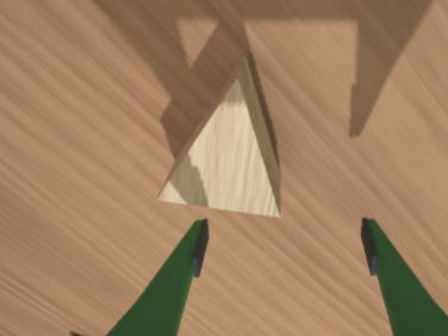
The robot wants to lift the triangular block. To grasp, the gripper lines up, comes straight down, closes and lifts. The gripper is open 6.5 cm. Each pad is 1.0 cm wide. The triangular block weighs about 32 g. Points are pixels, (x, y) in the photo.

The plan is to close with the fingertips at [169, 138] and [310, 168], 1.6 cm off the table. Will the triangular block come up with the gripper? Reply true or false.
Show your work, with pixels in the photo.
Way in: clear.
The fingers overlap it by 1.7 cm from their tips.
Width at the pads: 4.0 cm
Once gripped, the pads press on it about 25° from head-on.
Weight: about 32 g
Center of mass: [229, 150], 0.1 cm horizontally from the middle of where it's gripped
The pads can hold that.
Answer: true
